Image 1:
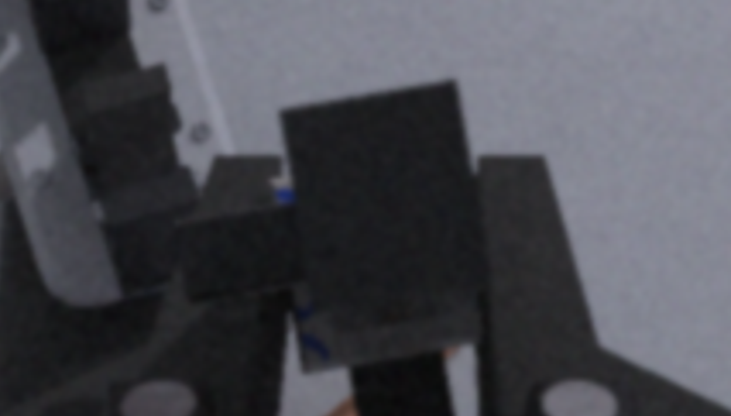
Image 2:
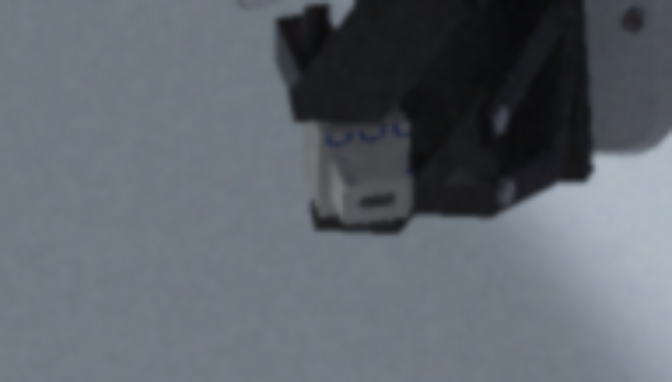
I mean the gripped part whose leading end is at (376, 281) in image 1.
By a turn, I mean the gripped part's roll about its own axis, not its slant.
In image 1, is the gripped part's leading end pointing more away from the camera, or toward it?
away
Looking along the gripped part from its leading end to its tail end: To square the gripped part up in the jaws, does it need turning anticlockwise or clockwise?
anticlockwise
